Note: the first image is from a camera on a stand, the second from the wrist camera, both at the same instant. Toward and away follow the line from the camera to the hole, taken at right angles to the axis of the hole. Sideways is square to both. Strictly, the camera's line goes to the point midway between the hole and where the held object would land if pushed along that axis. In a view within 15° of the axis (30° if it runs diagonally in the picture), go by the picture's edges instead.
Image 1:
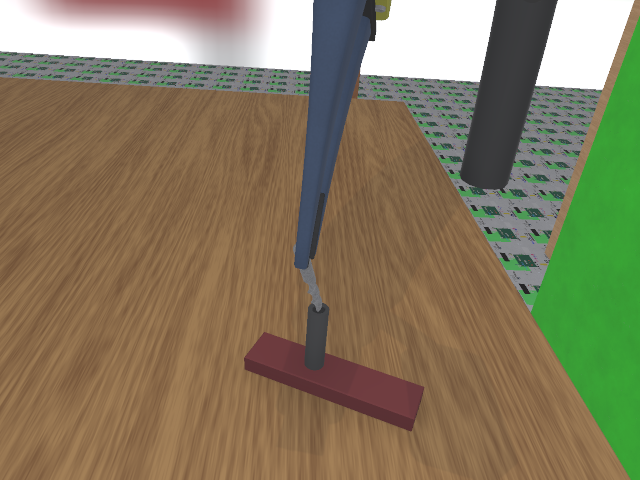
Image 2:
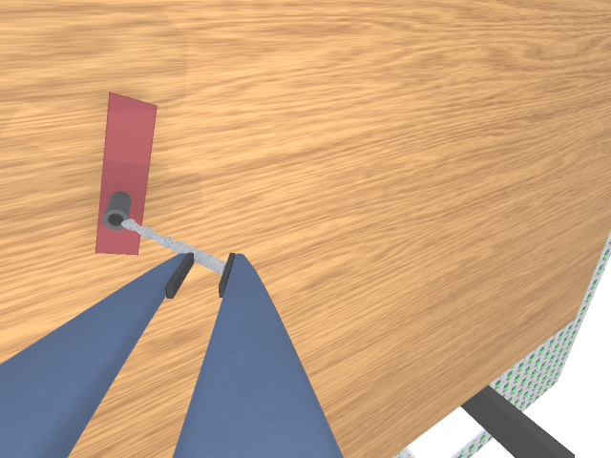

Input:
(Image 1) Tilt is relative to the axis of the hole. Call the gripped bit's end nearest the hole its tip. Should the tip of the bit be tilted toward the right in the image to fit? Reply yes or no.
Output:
no
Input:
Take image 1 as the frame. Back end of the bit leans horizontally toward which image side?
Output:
Left
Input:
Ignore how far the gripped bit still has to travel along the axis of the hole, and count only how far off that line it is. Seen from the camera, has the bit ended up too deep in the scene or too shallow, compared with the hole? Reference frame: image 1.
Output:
Too shallow
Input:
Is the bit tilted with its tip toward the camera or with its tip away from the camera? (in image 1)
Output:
It's tilted 32° with its tip away from the camera.
